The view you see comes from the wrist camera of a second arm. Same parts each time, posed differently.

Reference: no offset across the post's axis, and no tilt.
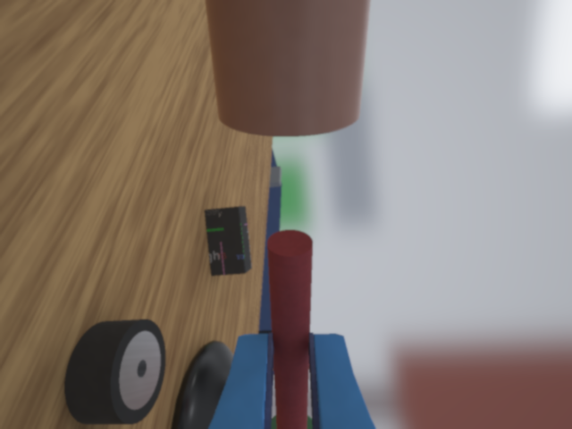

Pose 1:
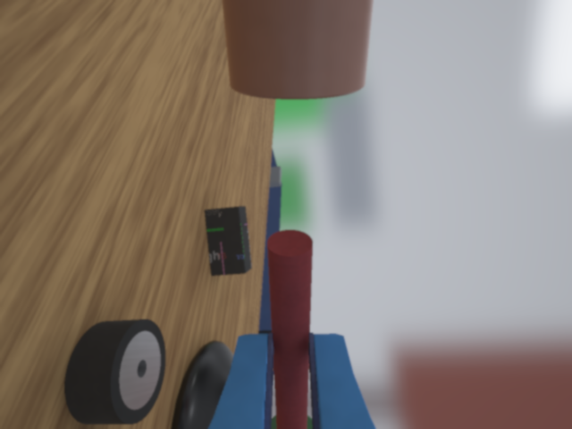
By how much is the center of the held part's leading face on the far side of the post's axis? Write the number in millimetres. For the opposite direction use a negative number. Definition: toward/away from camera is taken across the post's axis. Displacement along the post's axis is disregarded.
4

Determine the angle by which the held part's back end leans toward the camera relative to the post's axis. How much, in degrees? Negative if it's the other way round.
0

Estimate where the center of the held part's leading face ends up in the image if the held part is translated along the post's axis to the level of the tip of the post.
(296, 228)

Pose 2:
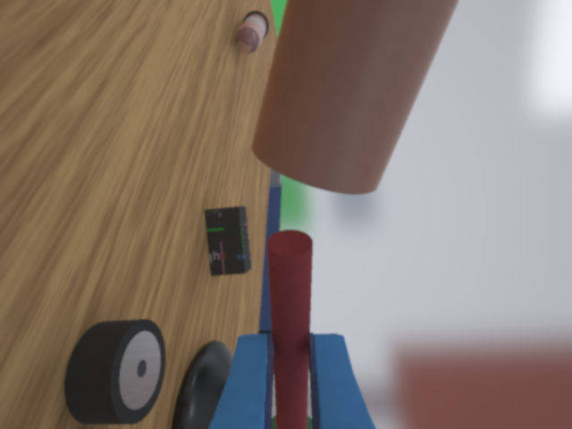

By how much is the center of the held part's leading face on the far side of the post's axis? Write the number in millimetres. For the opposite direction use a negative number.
-1

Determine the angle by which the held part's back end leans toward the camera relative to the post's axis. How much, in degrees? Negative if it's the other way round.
-5

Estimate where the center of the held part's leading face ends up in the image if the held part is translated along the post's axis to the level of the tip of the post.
(312, 245)

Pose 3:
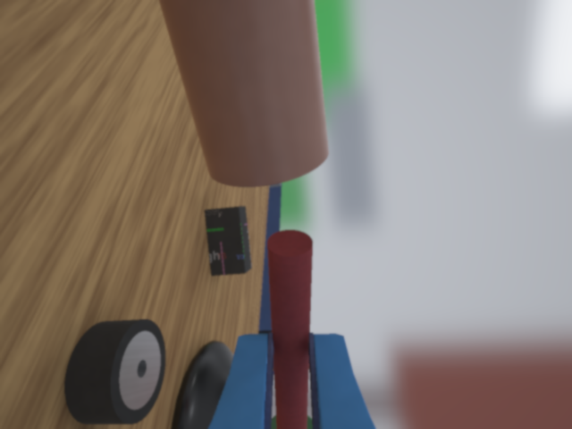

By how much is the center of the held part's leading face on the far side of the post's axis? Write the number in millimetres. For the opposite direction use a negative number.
3

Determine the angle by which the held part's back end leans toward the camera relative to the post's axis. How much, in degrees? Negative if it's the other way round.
-1

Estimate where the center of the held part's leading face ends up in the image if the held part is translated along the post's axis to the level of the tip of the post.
(271, 230)

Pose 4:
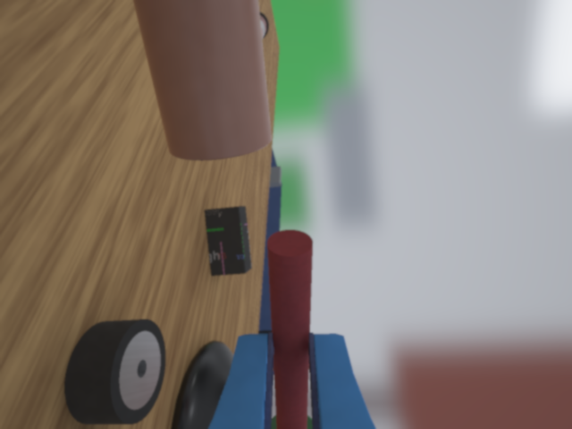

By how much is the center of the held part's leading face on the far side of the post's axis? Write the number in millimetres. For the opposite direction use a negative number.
15

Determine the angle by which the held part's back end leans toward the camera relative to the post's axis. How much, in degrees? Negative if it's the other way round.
-4

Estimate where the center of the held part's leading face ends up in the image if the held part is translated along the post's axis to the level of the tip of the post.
(228, 201)

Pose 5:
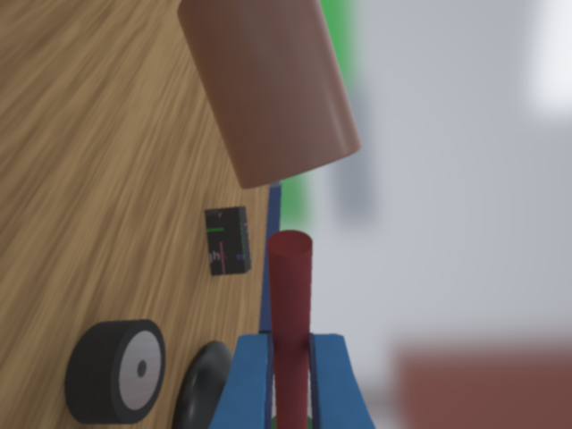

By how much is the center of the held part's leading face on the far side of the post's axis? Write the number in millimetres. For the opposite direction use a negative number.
0

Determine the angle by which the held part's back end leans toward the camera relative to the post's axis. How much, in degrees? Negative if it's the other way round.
-20

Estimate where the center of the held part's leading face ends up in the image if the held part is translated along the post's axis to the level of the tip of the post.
(300, 240)

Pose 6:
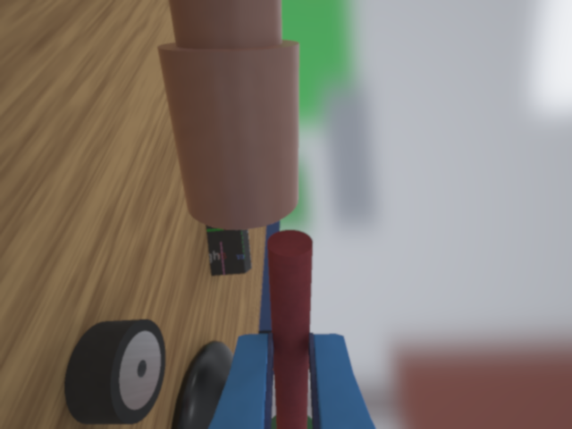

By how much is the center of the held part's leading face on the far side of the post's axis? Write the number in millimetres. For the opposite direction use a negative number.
5

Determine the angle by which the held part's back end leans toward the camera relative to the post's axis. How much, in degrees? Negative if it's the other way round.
0

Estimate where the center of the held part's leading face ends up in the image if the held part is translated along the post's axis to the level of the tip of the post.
(245, 226)
